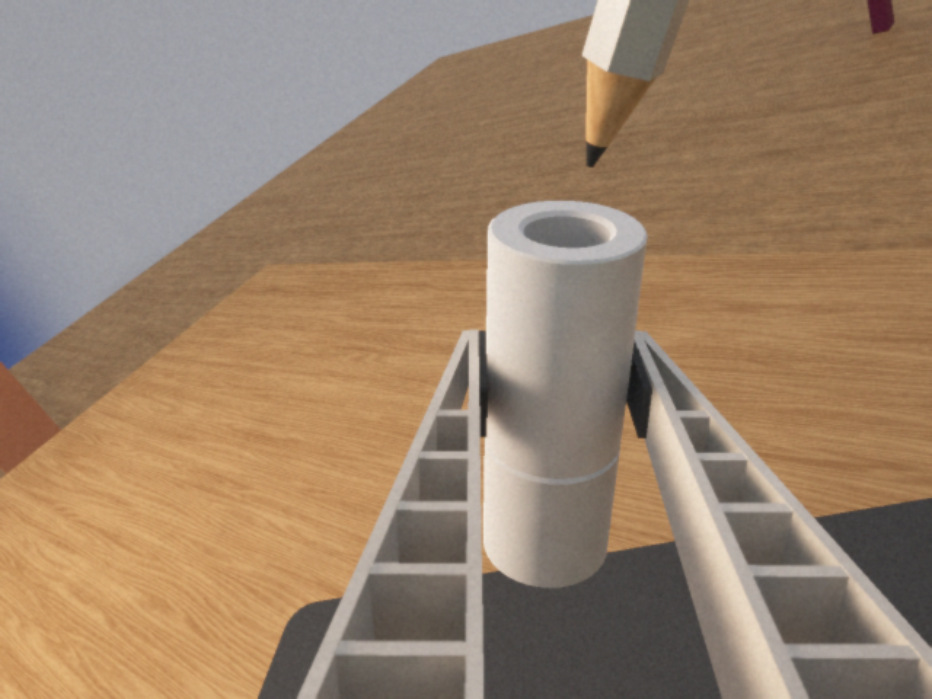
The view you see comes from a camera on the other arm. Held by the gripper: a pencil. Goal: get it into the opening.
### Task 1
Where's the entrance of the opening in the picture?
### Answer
(567, 228)

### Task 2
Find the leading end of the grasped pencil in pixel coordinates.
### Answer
(589, 165)

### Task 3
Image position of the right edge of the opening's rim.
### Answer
(611, 230)

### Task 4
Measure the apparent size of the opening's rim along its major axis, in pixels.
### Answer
88 px

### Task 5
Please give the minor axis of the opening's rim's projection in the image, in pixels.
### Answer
34 px

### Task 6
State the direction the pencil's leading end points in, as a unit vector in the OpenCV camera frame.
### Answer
[-0.21, 0.78, 0.59]

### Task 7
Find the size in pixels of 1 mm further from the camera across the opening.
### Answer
2.7

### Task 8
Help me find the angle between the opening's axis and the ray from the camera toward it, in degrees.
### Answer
68°

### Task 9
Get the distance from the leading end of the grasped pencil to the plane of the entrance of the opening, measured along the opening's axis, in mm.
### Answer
12.1 mm

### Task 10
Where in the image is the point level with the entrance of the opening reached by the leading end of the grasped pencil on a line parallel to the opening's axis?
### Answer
(582, 253)

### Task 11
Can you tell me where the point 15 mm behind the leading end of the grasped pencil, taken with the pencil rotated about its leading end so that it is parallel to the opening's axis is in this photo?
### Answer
(600, 40)

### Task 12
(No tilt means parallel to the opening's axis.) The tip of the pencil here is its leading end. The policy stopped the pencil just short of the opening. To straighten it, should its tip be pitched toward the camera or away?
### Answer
Its tip should be pitched toward the camera.

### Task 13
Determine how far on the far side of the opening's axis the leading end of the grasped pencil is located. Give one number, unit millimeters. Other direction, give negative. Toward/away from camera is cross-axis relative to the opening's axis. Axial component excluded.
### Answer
-8.4

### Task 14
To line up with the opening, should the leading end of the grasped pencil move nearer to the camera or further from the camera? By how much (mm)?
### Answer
further, 8.4 mm

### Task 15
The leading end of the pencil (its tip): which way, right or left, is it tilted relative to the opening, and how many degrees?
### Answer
Left, 13°
